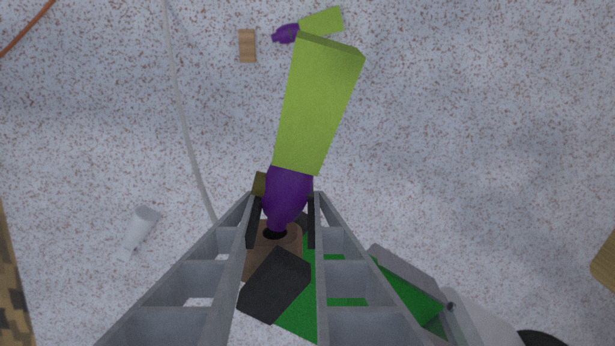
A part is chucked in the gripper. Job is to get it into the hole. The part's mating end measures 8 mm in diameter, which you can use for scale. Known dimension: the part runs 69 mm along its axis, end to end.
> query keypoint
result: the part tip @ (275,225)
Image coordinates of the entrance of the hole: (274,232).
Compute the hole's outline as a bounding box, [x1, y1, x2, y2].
[262, 225, 286, 239]

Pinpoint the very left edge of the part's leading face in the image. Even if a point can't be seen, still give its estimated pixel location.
(266,224)

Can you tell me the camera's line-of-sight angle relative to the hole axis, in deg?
56

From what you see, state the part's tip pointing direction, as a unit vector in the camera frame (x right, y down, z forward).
[-0.27, 0.86, 0.42]

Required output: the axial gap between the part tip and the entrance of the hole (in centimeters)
0.31

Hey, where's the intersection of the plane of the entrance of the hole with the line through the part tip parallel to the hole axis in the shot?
(276,232)

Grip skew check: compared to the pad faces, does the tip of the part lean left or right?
left

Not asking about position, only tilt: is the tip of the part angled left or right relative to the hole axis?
left

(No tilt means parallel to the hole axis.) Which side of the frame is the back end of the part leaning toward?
Right

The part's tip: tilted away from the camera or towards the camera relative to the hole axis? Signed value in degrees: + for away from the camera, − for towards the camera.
+3

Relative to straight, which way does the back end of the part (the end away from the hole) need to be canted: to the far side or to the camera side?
Far side
